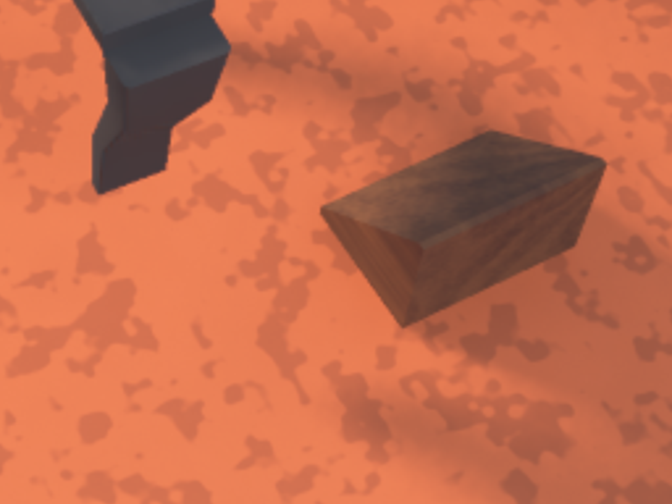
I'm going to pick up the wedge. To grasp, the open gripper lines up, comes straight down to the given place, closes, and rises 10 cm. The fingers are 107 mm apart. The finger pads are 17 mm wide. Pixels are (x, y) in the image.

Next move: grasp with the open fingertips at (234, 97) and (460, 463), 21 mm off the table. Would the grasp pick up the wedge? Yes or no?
No
